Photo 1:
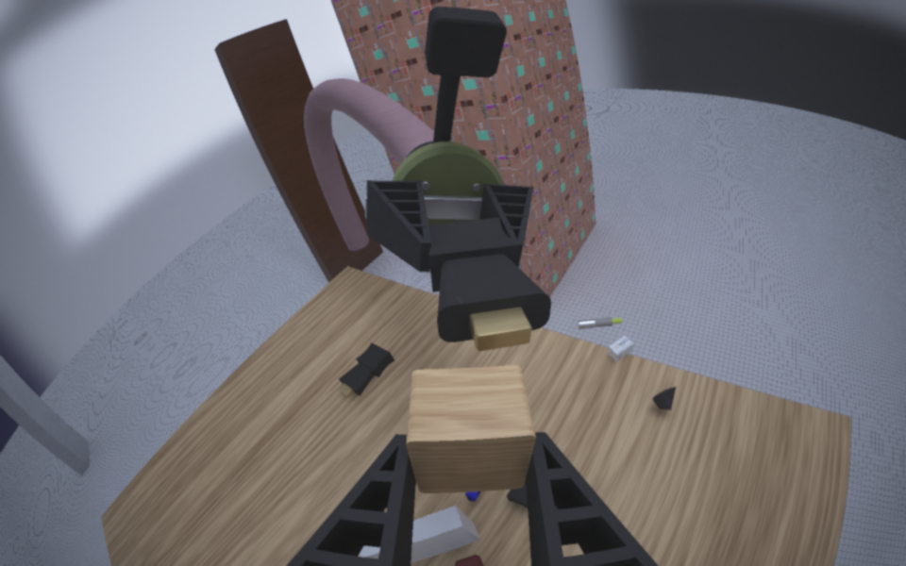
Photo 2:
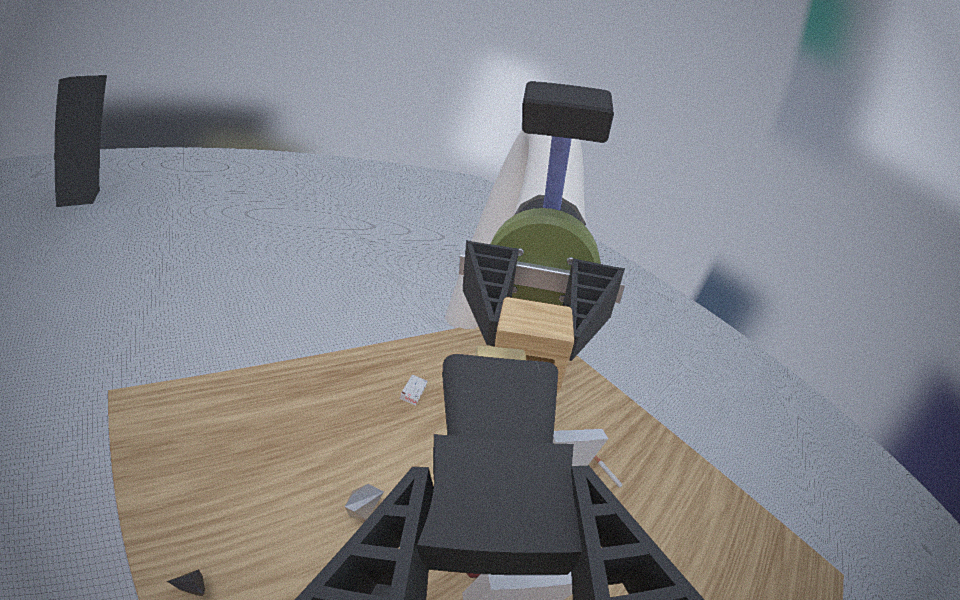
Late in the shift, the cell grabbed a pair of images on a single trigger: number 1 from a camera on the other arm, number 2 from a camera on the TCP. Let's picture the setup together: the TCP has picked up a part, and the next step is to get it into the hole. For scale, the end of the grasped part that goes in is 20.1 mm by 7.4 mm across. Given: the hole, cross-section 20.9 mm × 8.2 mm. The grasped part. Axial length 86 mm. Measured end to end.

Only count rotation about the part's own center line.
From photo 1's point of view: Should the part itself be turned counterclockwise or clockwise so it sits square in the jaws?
clockwise

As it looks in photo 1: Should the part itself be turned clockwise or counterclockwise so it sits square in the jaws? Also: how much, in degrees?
8° clockwise

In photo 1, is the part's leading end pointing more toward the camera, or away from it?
toward
